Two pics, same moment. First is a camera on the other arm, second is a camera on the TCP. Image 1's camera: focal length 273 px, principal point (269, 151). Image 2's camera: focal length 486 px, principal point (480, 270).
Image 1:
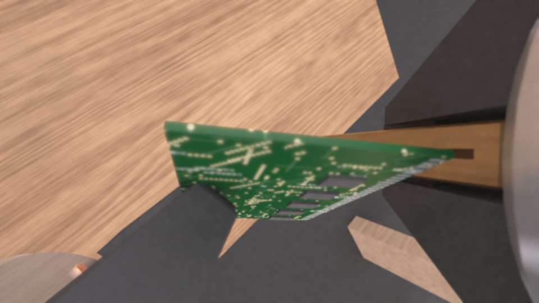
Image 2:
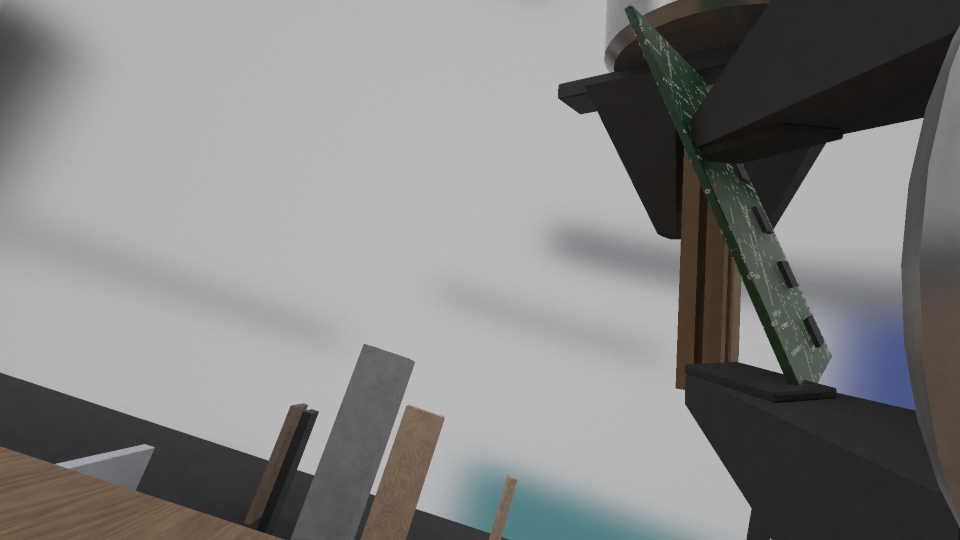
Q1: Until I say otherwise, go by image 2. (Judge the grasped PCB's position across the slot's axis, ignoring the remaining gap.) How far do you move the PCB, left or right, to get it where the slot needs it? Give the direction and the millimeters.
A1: 16 mm left
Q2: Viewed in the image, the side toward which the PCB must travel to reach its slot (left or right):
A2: Left
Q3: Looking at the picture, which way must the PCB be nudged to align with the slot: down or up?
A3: Down
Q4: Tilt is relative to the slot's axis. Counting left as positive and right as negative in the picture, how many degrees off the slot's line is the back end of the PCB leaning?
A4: 3°
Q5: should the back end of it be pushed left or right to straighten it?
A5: right
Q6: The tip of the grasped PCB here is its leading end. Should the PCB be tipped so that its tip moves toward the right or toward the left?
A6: Its tip should move toward the left.
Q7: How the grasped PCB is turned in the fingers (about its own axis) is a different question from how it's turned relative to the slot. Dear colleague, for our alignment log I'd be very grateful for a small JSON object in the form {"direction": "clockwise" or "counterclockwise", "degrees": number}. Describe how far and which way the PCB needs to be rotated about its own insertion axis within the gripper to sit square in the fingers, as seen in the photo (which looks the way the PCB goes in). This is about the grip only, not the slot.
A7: {"direction": "clockwise", "degrees": 23}
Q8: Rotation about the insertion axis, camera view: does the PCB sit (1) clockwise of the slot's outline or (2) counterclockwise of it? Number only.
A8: 2
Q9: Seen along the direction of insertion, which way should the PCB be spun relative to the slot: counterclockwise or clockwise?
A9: It should be spun clockwise.
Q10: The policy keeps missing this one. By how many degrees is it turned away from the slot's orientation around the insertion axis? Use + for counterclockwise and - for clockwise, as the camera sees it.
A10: 23°
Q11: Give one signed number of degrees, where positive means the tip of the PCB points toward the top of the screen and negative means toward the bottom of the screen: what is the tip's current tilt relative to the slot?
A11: 2
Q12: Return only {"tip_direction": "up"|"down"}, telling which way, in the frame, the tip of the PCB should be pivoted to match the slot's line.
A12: {"tip_direction": "down"}
